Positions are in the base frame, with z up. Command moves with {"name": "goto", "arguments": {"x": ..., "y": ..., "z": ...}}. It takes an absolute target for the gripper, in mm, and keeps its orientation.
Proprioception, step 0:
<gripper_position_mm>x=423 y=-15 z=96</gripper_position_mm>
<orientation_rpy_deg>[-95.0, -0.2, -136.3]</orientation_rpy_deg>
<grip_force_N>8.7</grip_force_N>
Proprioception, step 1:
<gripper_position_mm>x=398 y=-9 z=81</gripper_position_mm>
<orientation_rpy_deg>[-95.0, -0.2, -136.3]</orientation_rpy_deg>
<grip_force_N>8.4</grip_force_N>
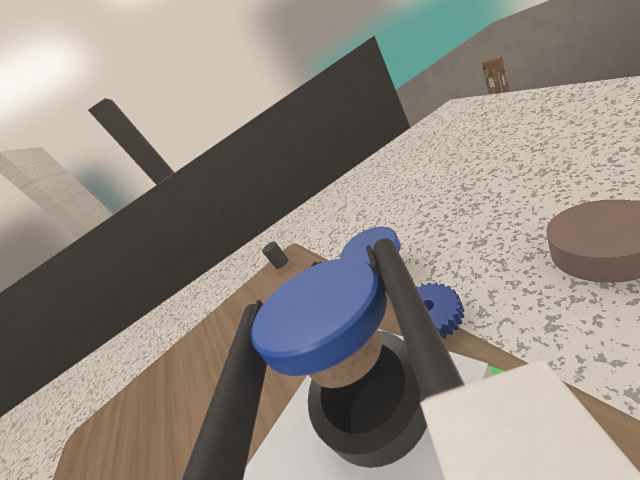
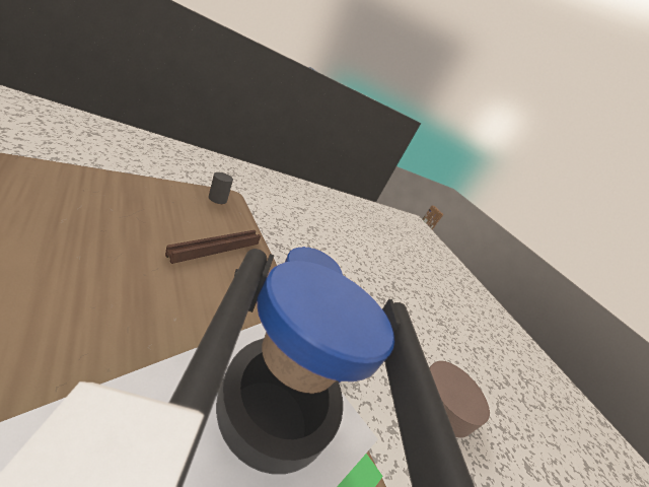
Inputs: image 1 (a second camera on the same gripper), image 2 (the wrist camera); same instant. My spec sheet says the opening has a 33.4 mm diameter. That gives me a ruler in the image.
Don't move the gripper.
{"name": "goto", "arguments": {"x": 398, "y": -9, "z": 81}}
